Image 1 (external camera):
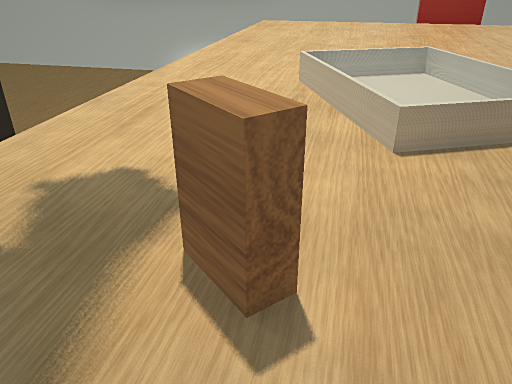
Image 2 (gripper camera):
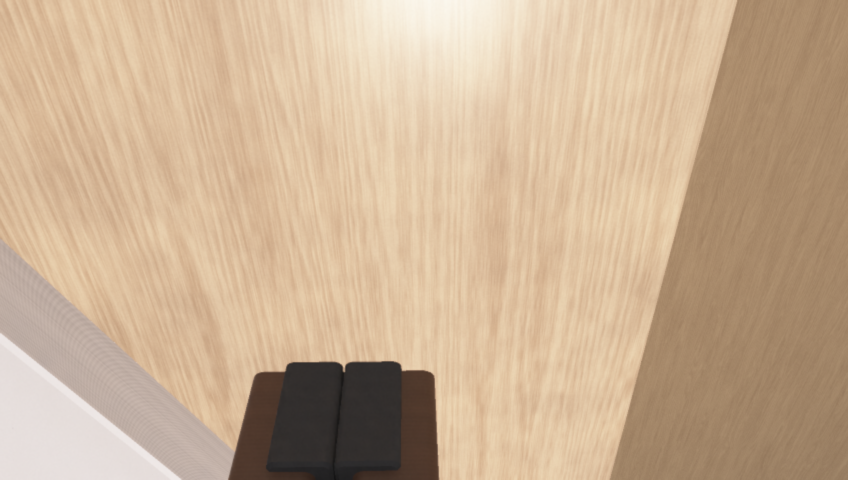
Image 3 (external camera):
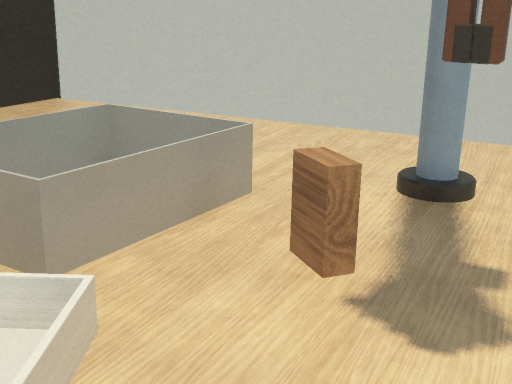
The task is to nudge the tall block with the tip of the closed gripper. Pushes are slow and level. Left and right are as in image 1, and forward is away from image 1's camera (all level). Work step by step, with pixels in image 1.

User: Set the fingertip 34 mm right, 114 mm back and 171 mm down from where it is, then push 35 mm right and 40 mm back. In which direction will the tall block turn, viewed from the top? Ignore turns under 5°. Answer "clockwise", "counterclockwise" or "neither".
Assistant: Center of mass: (233, 191)
Path: (147, 205) to (196, 243)
Looking along the push, its line passes 11 mm right of the center of mass.
Pushing on the right turns it counterclockwise.
Answer: counterclockwise
